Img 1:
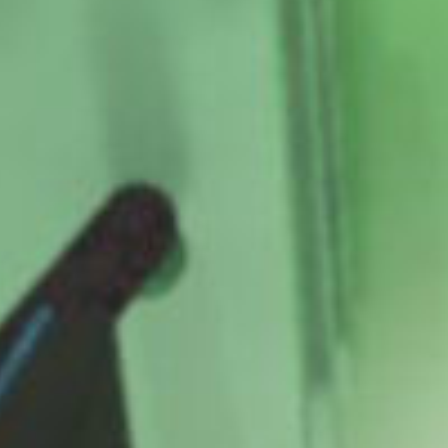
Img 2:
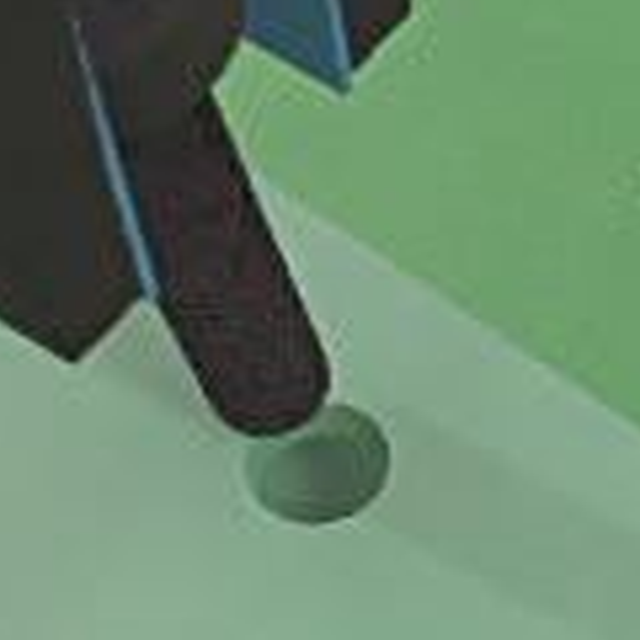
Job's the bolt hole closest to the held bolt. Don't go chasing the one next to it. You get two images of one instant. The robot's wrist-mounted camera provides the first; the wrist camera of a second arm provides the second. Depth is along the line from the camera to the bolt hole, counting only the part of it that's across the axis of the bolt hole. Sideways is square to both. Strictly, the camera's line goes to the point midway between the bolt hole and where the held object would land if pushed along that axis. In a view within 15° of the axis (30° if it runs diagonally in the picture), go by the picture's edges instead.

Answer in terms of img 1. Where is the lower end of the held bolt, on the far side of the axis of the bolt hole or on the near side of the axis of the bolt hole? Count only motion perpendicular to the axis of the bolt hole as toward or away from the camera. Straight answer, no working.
near side
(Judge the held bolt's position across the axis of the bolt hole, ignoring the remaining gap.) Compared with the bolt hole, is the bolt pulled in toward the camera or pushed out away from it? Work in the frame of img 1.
Pulled in
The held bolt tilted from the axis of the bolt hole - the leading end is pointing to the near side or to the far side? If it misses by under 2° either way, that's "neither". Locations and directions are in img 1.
near side
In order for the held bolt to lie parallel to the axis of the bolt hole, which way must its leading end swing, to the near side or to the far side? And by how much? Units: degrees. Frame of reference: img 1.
4.3° to the far side
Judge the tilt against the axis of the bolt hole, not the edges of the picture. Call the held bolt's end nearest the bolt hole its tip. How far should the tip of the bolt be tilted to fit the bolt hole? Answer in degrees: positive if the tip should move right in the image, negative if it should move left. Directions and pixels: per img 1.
-5.7°
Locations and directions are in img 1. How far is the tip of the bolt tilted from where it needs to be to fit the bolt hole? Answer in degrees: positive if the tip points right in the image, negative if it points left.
+5.7°
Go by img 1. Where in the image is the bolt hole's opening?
[141, 253]
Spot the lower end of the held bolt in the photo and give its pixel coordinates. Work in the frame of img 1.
[142, 221]
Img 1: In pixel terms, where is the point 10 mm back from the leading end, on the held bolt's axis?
[99, 274]
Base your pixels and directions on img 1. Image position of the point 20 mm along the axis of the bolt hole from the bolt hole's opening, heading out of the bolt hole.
[80, 366]
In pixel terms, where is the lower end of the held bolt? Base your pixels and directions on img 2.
[270, 383]
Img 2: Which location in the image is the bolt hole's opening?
[318, 462]
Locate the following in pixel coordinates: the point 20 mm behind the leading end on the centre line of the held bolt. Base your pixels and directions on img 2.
[193, 226]
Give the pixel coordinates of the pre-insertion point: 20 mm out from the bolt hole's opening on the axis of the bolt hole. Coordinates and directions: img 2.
[275, 283]
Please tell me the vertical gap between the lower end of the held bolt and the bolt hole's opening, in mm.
3
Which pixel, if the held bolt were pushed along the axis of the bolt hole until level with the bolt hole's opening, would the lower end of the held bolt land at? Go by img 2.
[277, 411]
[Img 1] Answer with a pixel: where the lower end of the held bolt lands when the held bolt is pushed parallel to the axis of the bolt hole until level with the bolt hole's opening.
[151, 205]
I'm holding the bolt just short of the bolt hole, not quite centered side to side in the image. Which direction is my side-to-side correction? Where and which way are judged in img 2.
Rightward.
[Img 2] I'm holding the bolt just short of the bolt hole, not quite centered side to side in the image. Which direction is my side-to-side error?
Leftward.
